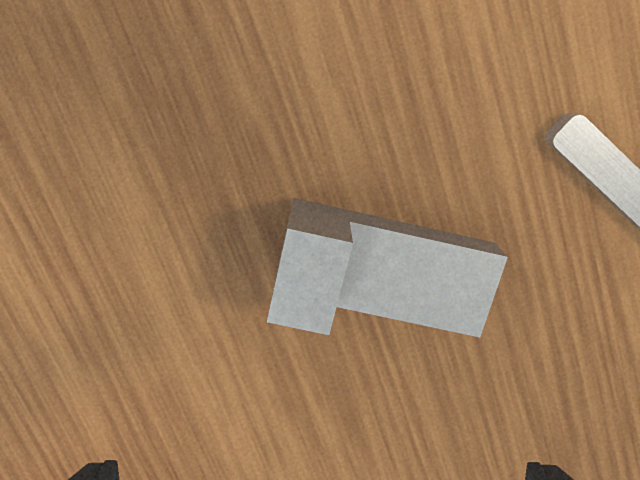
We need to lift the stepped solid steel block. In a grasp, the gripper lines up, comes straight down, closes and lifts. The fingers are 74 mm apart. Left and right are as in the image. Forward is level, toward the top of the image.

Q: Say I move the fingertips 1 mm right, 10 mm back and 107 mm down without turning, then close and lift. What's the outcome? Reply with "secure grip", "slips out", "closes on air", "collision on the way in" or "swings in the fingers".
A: secure grip
